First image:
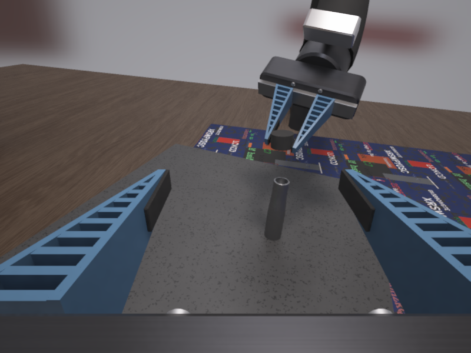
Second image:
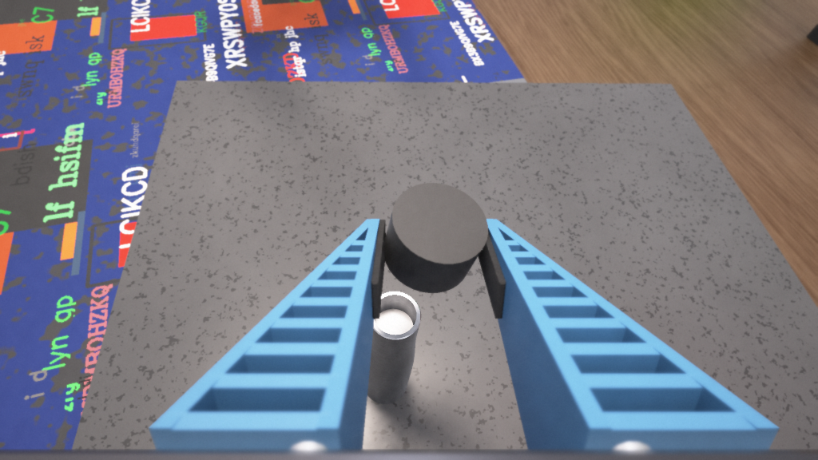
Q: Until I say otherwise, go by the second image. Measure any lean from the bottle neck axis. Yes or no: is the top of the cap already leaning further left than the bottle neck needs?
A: no

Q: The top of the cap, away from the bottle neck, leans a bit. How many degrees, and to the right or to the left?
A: 6° to the right

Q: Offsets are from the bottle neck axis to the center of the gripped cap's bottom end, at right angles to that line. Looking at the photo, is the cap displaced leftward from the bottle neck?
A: No

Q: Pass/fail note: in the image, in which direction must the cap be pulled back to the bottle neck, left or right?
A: Left

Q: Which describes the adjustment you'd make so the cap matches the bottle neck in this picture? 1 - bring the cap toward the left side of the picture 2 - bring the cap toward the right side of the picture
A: 1

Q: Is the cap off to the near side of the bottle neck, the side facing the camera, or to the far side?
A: far
